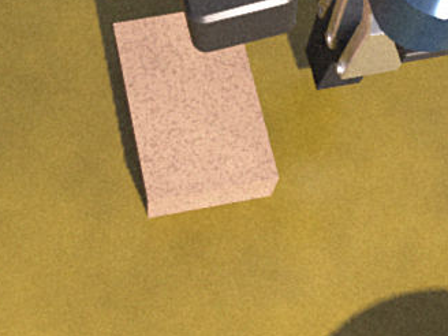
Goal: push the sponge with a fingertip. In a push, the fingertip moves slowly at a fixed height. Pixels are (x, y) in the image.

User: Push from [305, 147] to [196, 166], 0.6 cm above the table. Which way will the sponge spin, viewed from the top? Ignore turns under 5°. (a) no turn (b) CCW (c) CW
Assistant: c
